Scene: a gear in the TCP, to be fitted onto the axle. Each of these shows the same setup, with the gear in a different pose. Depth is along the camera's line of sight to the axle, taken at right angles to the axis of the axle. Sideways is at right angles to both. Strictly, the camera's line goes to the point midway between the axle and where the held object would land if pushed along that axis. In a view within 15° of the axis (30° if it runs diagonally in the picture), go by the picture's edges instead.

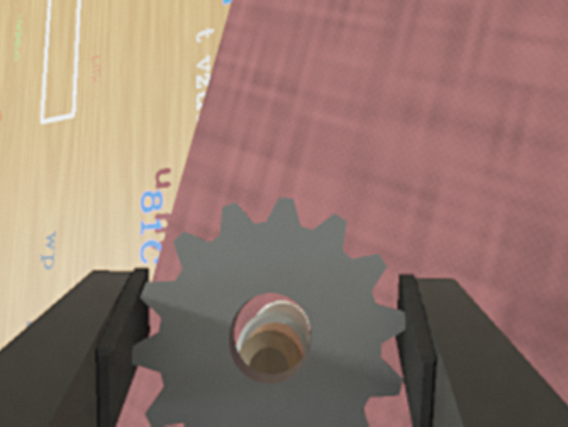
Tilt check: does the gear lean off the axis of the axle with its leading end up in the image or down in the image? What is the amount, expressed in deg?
0°
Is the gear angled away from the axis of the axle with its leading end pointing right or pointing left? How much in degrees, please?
0°
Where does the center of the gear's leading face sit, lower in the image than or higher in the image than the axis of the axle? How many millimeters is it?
Higher, 4.3 mm
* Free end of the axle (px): [268, 369]
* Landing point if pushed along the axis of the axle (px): [274, 329]

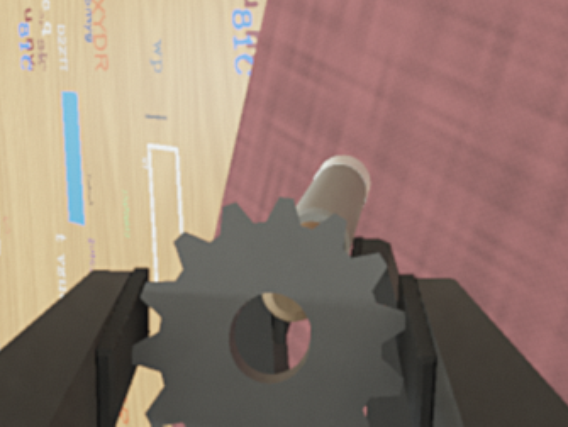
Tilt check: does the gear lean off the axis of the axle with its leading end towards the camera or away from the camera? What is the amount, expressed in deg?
Away, 21°
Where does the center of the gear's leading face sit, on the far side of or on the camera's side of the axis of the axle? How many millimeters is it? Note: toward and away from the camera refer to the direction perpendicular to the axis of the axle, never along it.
0.0 mm
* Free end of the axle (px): [290, 294]
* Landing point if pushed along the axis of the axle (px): [290, 294]

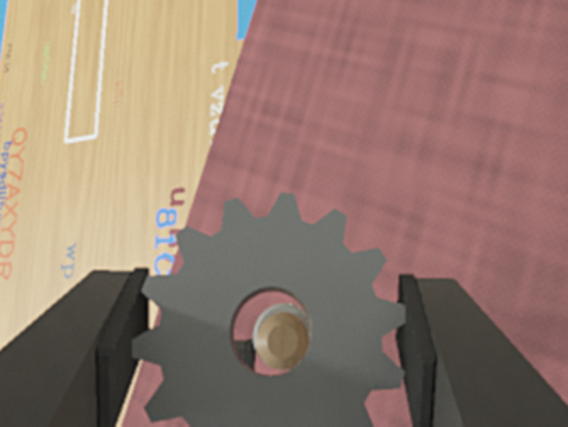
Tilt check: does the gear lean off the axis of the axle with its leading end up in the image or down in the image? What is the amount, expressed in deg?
Down, 3°
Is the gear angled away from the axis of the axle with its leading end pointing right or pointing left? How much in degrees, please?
Left, 1°
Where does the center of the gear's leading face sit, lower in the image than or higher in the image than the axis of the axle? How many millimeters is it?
Higher, 2.2 mm
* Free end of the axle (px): [282, 341]
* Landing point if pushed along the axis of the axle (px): [277, 325]

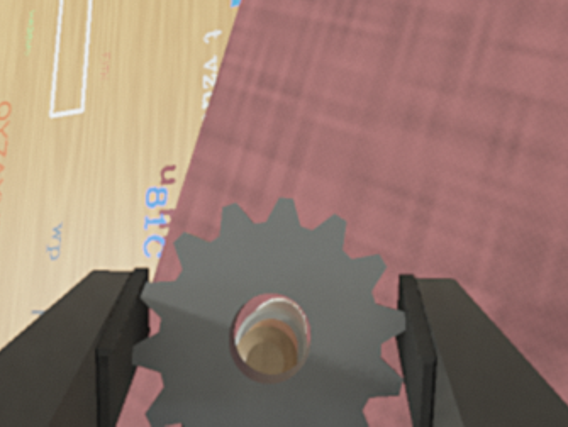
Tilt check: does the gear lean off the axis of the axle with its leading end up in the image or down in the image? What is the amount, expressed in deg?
0°
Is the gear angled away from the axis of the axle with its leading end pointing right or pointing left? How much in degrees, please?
0°
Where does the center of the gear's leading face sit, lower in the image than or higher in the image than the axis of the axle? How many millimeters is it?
Higher, 4.2 mm
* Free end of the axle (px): [264, 362]
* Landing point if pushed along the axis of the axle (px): [276, 325]

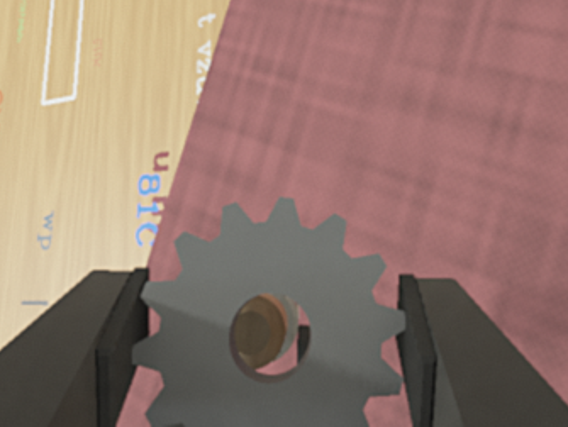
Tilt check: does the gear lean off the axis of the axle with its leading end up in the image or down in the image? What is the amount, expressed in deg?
0°
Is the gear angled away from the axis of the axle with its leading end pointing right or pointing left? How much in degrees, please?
0°
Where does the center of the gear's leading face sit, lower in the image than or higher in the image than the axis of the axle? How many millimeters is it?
Higher, 0.3 mm
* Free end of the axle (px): [250, 333]
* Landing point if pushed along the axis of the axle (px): [273, 329]
